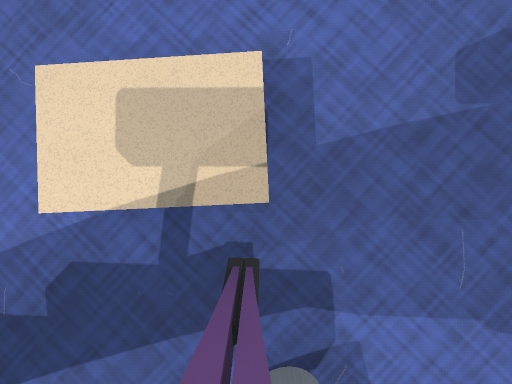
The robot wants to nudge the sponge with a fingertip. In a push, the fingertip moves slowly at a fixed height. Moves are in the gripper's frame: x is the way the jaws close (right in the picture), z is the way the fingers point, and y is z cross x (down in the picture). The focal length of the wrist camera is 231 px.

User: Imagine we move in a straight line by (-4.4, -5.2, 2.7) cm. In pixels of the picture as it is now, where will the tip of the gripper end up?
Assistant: (160, 146)

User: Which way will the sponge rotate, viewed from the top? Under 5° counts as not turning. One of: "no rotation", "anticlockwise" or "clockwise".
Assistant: no rotation
